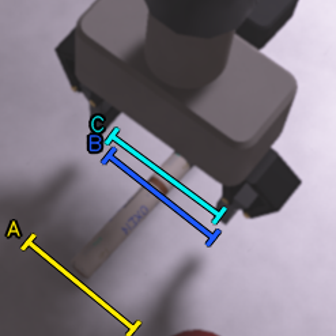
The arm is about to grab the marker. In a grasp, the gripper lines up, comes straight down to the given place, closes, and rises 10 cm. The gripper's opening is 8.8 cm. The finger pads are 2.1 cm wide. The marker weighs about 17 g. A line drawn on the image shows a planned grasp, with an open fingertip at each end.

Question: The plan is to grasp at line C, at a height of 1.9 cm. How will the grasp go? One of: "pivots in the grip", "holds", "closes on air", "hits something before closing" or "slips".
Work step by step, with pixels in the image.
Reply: Open fingertips: (111, 136) and (219, 215)
Way in: clear.
Between the pads: nothing. They close 0.3 cm short of it.
Answer: closes on air
